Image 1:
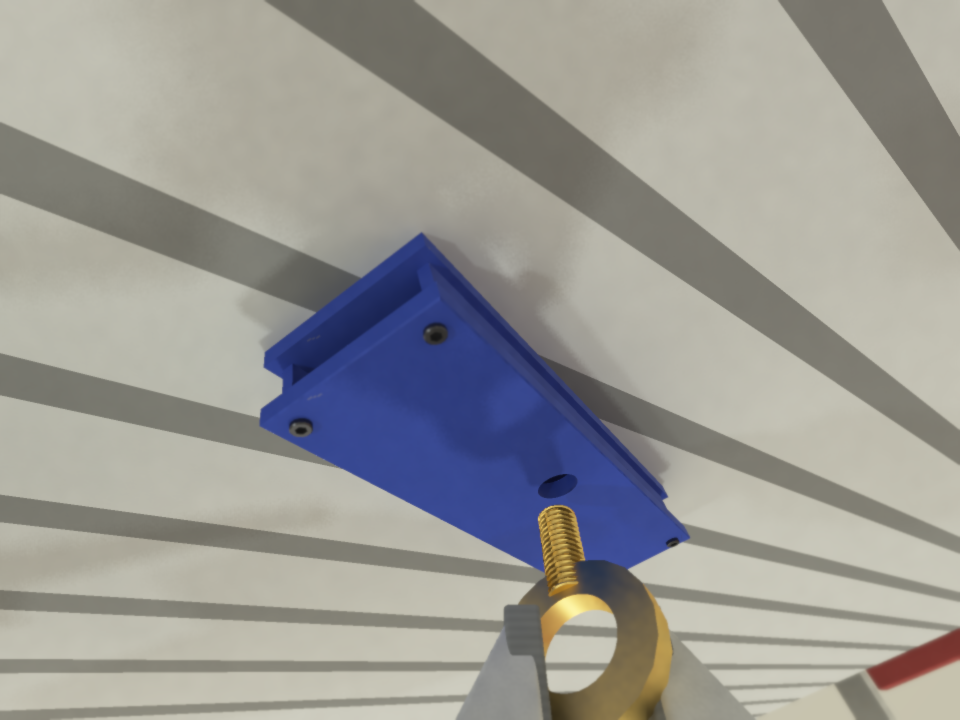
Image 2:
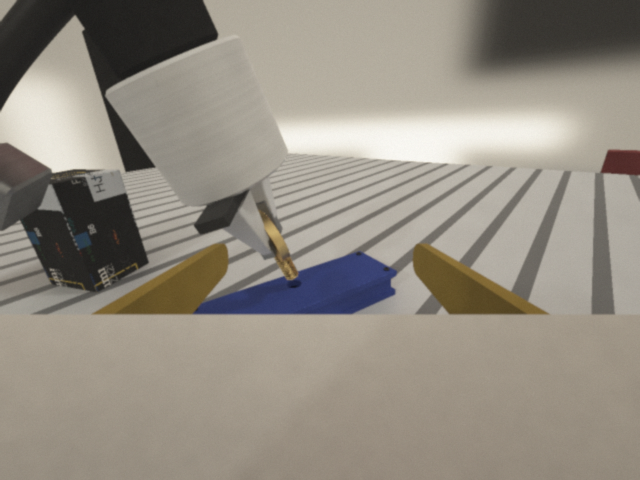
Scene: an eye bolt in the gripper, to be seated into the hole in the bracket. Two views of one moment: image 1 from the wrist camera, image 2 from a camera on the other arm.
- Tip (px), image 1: (556, 518)
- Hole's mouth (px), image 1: (557, 486)
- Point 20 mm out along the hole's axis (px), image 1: (584, 555)
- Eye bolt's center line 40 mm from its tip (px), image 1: (582, 667)
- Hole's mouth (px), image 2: (293, 283)
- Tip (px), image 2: (292, 275)
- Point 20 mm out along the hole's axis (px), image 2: (291, 259)
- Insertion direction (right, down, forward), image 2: [0.05, 0.91, 0.41]
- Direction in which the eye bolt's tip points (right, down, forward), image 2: [0.34, 0.75, 0.56]
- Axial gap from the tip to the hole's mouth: 8.9 mm
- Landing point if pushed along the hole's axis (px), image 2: (293, 286)
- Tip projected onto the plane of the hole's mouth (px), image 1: (546, 488)
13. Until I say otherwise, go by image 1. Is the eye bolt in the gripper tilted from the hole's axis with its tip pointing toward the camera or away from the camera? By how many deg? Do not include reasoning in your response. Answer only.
Away, 20°
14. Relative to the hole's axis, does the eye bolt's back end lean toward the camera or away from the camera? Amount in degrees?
Toward, 20°
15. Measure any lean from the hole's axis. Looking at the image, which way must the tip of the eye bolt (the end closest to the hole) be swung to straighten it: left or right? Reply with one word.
left
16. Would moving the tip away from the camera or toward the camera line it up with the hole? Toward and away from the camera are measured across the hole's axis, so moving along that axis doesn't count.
Away
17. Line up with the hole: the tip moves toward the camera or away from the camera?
Away
